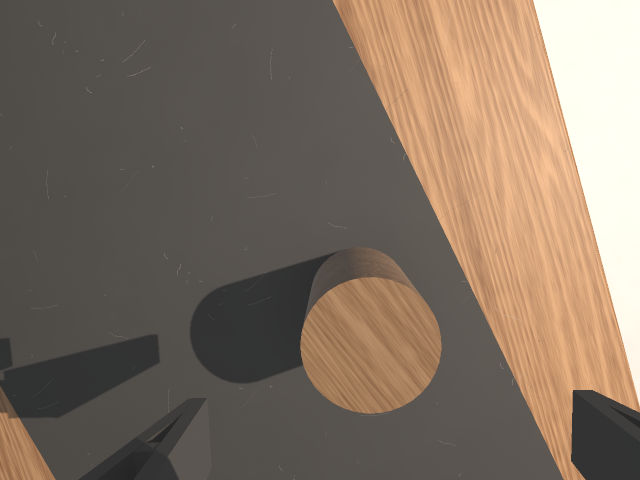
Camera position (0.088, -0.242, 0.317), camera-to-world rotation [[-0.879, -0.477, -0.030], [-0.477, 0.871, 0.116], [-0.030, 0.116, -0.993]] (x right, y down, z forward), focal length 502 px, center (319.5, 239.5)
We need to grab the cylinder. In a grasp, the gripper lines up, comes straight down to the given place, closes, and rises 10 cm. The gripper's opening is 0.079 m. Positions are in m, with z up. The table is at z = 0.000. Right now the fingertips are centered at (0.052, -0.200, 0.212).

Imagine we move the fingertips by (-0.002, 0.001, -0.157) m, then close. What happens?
It's held firmly, and lifts cleanly.

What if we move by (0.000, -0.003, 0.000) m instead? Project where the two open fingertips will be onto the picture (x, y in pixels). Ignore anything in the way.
(216, 420) and (580, 413)

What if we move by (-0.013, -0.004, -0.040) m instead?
(288, 375) and (556, 369)
